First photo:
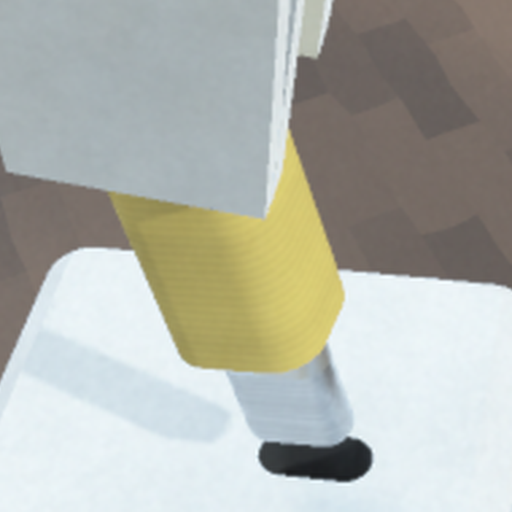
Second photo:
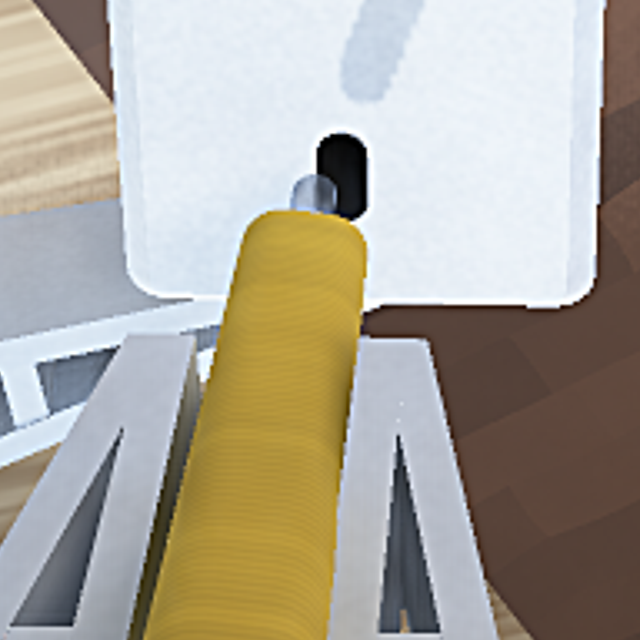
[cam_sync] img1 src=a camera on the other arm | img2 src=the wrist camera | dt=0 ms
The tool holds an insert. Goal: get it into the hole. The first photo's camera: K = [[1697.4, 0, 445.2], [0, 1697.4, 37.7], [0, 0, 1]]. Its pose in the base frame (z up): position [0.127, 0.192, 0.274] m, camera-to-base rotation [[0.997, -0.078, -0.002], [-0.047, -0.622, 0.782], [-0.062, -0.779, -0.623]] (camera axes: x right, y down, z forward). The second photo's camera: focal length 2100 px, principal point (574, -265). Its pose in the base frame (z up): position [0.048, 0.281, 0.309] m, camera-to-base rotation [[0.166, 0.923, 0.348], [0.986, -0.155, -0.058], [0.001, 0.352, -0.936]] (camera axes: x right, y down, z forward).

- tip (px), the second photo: (310, 220)
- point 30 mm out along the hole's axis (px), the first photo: (272, 57)

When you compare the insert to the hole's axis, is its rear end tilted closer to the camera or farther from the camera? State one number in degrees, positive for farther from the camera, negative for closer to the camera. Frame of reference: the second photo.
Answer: -12.2

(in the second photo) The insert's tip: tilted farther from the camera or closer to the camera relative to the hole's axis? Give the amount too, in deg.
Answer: farther, 12.2 deg
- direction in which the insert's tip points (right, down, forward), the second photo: [-0.05, -0.19, 0.98]

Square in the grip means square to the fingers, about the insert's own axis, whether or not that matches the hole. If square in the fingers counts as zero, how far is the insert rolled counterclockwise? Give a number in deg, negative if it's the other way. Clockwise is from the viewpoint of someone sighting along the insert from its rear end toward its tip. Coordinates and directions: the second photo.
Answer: -7.8
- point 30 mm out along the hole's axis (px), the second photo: (281, 529)
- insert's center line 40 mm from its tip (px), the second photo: (241, 616)
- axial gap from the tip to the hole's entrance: 4.6 mm
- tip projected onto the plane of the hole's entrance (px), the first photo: (308, 476)
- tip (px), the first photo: (302, 425)
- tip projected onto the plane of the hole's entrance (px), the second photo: (319, 176)

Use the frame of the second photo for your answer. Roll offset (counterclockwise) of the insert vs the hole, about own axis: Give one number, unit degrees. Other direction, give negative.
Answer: -8.0

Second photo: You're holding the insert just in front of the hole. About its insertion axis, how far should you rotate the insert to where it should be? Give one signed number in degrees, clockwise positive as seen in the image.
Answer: -8.0°
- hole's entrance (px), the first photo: (315, 456)
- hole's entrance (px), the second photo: (342, 177)

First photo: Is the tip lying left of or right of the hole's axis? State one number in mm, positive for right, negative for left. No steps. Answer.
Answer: -0.5

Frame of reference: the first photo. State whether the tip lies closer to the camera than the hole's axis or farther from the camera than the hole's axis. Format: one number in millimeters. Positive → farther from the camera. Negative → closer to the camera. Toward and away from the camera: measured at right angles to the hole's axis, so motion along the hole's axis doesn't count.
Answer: -1.4

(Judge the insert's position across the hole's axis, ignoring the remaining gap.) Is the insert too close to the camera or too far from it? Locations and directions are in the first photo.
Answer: Too close
